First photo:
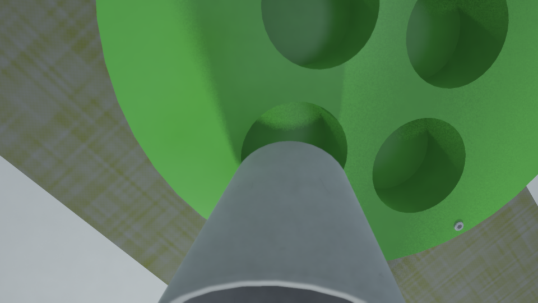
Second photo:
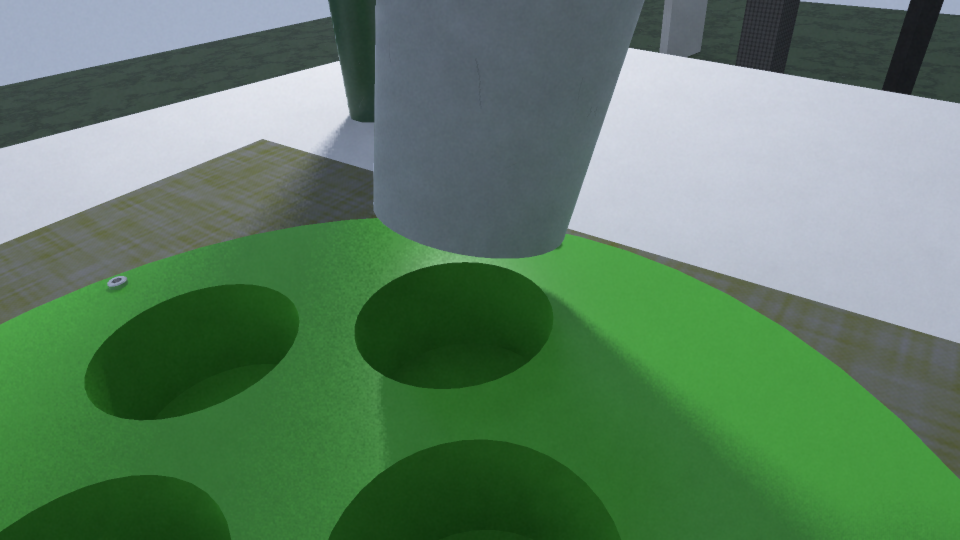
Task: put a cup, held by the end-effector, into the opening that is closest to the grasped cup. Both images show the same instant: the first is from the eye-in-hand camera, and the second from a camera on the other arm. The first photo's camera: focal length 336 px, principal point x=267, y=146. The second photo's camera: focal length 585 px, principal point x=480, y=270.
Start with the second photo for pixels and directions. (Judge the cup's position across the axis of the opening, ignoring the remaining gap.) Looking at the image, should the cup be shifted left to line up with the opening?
Yes

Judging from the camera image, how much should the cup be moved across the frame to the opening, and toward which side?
7 mm toward the left

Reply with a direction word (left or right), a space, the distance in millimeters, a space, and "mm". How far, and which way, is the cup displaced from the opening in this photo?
right 7 mm

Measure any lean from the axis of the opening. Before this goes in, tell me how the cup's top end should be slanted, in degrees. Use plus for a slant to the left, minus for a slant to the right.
+14°

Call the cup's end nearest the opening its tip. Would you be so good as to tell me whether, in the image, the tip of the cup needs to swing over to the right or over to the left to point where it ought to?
It needs to swing 14° over to the right.

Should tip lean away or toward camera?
away

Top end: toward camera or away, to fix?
toward

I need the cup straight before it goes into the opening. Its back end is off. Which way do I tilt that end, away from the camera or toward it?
Toward the camera.

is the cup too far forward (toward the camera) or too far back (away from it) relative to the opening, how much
too far back, 11 mm

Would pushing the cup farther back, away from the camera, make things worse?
Yes
